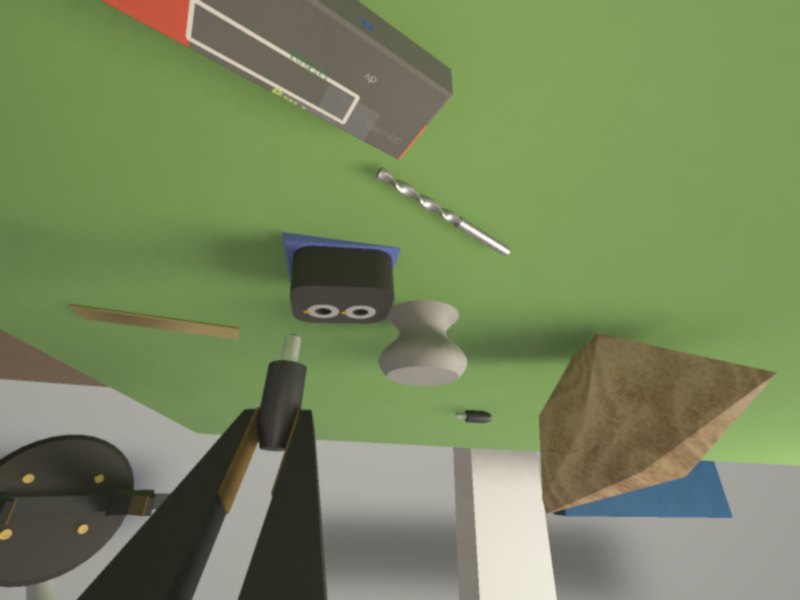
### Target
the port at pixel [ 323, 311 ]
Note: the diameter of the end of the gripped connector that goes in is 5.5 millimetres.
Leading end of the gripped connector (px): [293, 336]
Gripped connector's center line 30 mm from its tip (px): [277, 427]
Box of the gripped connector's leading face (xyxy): [287, 333, 299, 338]
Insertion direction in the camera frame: [-0.06, -0.90, 0.44]
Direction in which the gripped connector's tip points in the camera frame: [0.01, -0.86, 0.51]
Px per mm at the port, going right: 2.9
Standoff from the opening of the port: 8.3 mm
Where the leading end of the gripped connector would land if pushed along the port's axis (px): [294, 314]

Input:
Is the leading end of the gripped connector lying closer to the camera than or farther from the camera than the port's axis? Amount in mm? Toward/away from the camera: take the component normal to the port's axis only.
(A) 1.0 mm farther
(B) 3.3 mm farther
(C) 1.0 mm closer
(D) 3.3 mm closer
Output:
B

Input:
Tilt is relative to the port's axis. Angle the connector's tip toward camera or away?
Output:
toward

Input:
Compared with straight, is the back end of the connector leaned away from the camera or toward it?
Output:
Toward the camera

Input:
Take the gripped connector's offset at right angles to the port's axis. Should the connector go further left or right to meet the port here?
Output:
right

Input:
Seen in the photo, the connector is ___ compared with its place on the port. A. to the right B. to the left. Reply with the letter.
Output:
B

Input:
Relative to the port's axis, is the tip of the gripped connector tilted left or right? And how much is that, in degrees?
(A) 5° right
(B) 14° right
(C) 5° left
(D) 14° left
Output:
A
